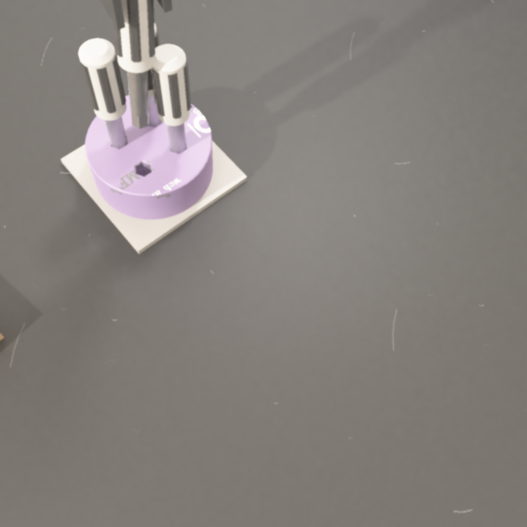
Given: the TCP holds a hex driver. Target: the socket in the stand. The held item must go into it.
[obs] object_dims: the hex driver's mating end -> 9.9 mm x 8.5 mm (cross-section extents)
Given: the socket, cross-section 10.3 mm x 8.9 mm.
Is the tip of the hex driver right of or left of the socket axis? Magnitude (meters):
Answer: 0.0034 m right
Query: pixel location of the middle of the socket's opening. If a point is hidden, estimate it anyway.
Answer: [143, 168]
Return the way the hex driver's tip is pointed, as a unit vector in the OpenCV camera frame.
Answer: [-0.10, 0.53, 0.84]
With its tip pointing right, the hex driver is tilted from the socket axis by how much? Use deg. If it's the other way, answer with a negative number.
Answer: -5
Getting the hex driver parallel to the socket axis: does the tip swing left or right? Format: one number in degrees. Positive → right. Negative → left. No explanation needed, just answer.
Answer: +5
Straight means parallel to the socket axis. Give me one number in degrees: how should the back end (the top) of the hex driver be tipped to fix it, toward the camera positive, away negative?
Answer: +6°
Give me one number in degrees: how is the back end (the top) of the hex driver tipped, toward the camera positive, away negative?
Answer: -6°
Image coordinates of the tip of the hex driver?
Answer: [140, 123]
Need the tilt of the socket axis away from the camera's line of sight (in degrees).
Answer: 34
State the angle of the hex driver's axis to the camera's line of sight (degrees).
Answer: 44
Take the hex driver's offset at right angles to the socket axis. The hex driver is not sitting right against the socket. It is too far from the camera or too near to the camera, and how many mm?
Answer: Too far from the camera, by 4.5 mm.
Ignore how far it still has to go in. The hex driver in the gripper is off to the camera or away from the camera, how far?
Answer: Away from the camera, 4.5 mm.
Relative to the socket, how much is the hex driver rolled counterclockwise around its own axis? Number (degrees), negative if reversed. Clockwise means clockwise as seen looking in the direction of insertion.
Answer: -11
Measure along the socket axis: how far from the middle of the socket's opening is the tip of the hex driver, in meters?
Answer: 0.0360 m
